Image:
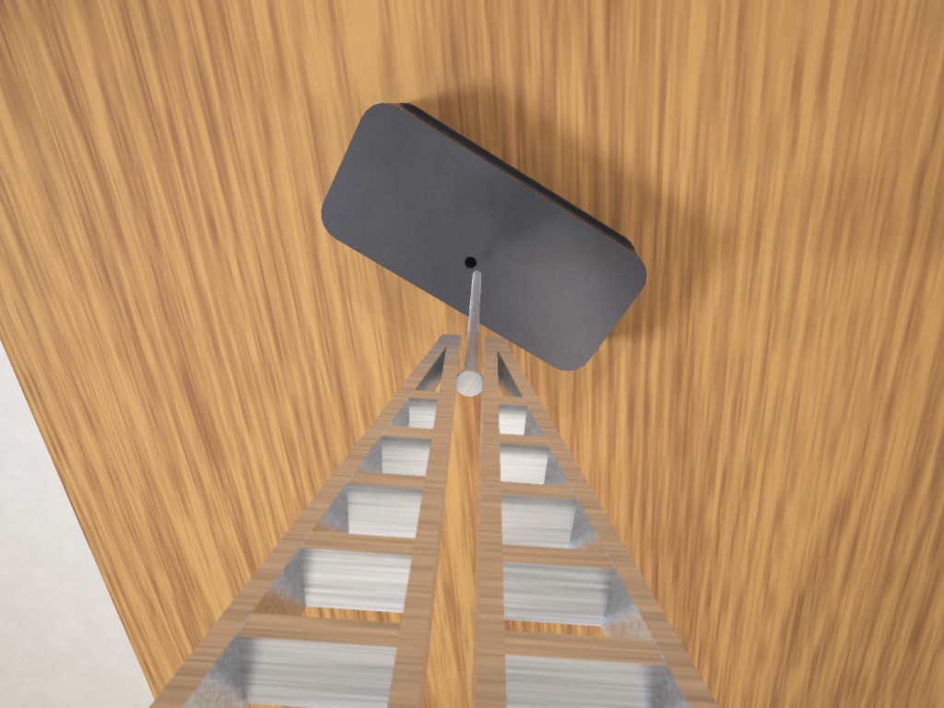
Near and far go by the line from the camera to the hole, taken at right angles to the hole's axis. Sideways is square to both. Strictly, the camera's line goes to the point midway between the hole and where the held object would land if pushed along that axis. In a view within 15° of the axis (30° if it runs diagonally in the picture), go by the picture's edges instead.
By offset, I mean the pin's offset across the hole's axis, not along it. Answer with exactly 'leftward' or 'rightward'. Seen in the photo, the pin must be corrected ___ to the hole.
leftward

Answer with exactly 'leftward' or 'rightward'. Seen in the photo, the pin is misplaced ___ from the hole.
rightward

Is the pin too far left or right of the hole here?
right

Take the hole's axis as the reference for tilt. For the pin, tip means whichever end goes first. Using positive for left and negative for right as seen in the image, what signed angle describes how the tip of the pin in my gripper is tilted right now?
6°

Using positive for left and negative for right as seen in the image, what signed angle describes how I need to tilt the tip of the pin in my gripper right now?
-6°

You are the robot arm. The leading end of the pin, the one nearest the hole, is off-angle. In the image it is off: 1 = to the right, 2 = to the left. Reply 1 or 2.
2
